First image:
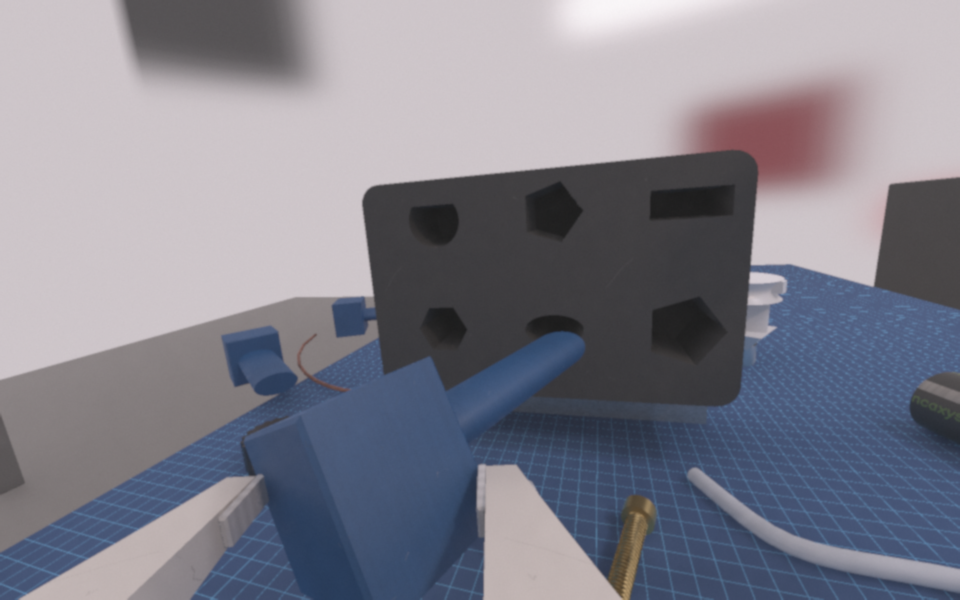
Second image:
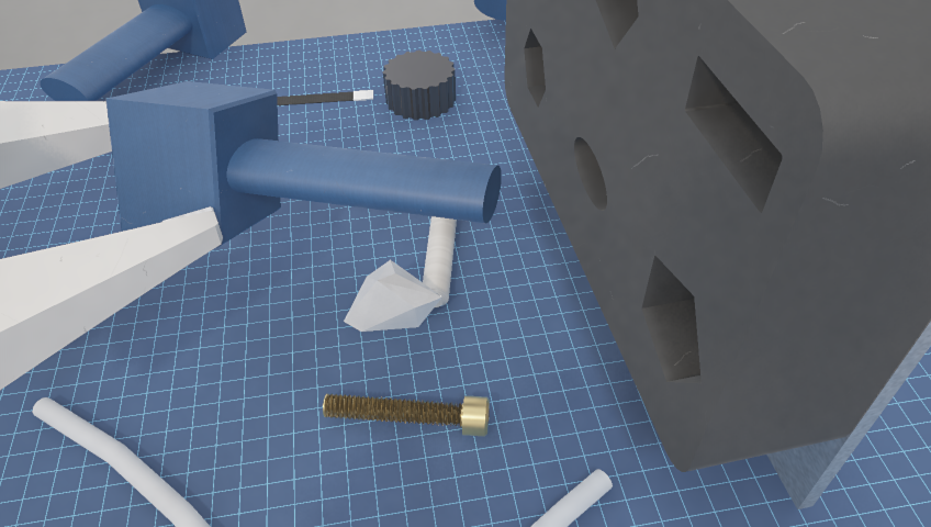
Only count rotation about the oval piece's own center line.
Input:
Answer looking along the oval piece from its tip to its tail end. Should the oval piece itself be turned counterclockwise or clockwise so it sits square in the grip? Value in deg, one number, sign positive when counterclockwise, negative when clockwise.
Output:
26
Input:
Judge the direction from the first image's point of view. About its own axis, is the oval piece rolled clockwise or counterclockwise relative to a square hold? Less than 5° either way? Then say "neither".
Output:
counterclockwise
